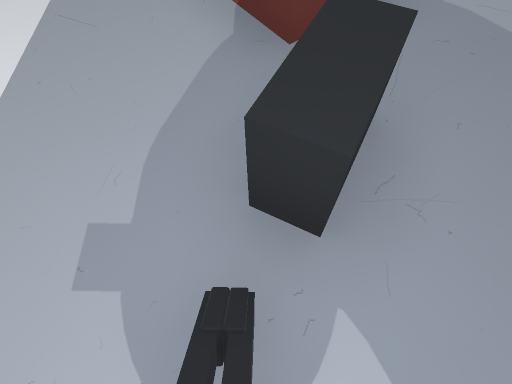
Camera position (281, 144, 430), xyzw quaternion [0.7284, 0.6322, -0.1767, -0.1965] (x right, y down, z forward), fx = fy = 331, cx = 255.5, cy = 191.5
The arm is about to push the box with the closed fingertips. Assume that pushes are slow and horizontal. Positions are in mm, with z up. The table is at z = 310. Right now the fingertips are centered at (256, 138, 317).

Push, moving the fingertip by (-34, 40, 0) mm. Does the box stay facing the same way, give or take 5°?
No
